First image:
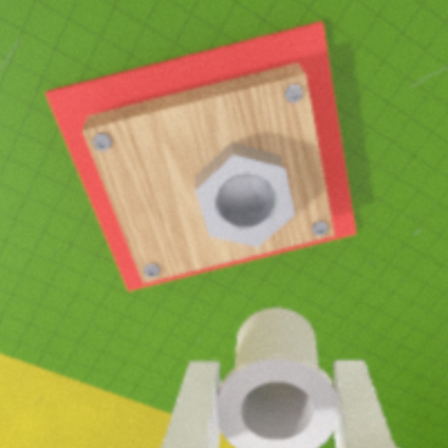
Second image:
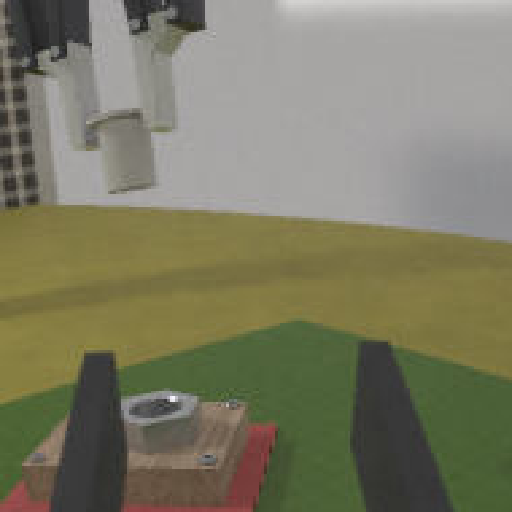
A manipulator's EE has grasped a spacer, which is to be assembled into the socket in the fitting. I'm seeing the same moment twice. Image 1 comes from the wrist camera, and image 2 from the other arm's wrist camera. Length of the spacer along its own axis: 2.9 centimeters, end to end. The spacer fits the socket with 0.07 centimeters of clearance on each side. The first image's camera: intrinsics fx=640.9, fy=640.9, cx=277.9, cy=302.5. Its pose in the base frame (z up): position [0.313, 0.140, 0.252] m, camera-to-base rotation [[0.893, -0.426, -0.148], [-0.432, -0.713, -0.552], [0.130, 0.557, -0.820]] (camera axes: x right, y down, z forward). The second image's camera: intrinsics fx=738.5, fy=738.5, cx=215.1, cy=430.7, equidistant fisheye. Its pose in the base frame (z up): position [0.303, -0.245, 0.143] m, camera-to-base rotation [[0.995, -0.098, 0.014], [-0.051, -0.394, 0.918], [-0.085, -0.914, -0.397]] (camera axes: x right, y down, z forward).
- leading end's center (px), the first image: (276, 342)
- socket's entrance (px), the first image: (246, 203)
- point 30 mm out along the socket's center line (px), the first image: (254, 241)
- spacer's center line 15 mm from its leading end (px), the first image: (276, 375)
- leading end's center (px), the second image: (132, 188)
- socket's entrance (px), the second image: (155, 406)
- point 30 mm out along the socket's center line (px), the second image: (146, 337)
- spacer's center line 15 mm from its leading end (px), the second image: (126, 151)
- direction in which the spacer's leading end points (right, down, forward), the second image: [0.15, 0.96, 0.25]
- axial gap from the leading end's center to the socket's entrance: 89 mm
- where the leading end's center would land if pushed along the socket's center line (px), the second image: (157, 404)
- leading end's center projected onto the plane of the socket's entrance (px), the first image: (245, 196)
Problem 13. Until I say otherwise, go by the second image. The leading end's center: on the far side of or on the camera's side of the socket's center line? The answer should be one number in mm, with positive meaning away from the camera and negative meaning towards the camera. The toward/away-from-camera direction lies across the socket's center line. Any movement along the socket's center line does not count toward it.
2
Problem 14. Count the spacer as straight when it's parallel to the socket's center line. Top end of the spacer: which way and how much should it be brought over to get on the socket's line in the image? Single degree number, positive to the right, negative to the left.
3°
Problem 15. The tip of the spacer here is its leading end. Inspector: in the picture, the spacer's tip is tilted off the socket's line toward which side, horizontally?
Right
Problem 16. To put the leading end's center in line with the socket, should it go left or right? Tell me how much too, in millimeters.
left, 1 mm
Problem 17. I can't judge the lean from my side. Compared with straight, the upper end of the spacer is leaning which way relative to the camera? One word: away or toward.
away
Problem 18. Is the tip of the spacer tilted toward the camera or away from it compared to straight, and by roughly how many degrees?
Toward the camera, 9°
